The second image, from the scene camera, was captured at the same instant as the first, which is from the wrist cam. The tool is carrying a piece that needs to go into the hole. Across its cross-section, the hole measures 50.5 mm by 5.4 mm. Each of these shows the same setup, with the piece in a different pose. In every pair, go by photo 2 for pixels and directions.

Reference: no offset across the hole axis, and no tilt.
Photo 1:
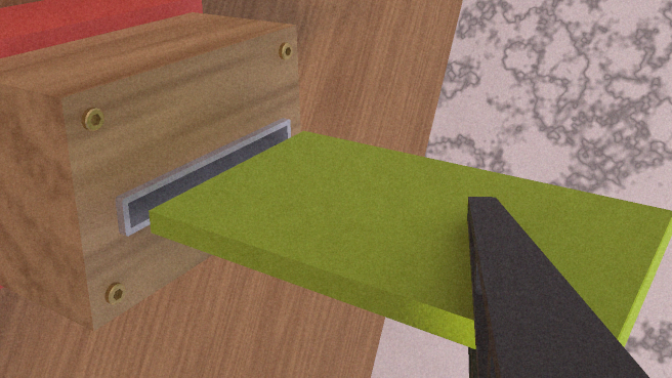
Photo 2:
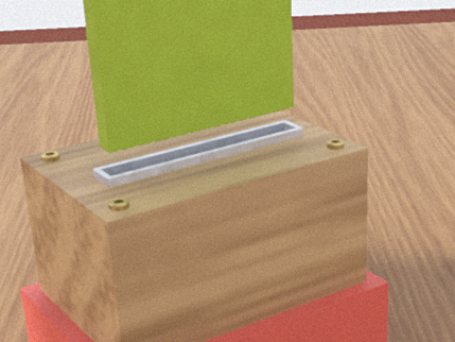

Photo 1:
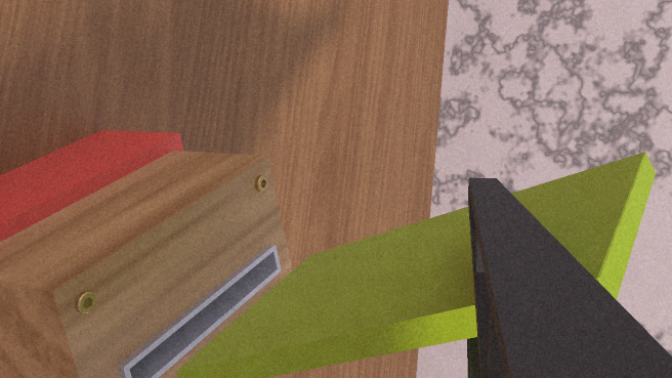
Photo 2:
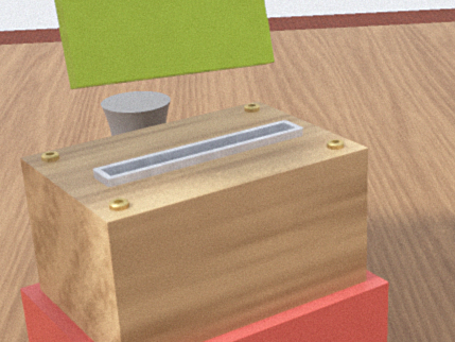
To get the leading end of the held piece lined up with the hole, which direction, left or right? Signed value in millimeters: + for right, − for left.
4.7
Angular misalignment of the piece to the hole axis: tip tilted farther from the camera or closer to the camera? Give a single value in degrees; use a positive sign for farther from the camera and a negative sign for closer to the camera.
-19.7
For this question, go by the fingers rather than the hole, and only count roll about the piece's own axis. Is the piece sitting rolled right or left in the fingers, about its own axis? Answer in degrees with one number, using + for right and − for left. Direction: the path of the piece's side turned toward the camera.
-1.3
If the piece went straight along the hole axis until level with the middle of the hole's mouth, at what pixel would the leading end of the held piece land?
(182, 145)
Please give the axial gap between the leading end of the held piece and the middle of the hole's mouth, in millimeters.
17.0 mm
